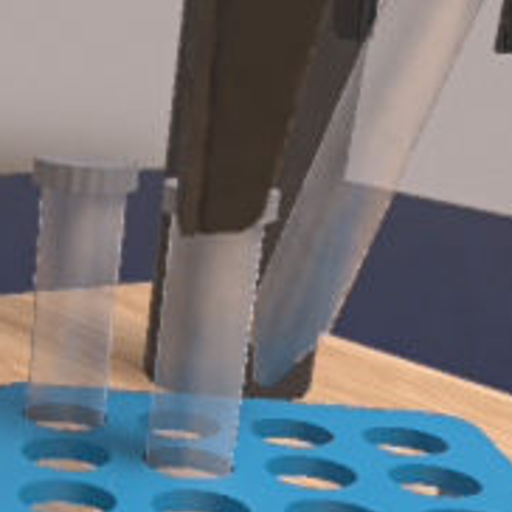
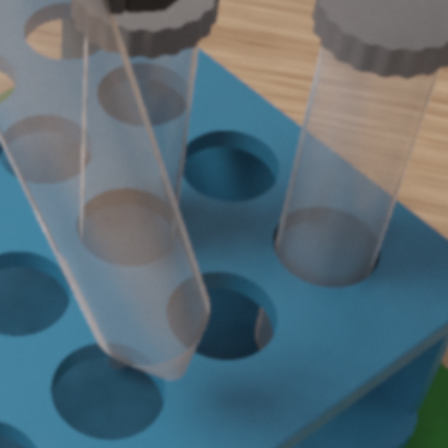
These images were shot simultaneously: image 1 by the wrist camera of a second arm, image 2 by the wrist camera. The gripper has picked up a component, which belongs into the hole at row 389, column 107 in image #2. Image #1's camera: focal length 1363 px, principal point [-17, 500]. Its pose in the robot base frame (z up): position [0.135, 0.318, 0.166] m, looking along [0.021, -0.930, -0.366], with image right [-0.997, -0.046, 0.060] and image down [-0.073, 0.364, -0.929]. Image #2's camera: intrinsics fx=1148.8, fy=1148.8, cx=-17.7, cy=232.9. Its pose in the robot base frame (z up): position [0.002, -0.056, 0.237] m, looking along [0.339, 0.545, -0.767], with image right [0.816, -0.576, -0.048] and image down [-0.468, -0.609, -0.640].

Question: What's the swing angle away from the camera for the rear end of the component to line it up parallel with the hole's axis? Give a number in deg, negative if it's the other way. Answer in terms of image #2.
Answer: +4
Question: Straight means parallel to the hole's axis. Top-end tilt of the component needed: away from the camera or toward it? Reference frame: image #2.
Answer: The top end needs tilting 4° away from the camera.
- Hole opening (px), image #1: [291, 431]
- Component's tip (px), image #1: [261, 380]
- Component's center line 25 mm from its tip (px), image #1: [306, 282]
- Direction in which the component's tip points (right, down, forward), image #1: [-0.29, 0.82, 0.50]
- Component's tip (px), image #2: [172, 368]
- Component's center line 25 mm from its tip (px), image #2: [136, 280]
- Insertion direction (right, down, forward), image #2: [0.05, 0.64, 0.77]
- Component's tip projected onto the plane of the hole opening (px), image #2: [167, 399]
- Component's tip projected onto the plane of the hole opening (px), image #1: [256, 419]
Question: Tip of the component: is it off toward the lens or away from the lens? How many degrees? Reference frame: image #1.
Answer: Away from the lens, 6°
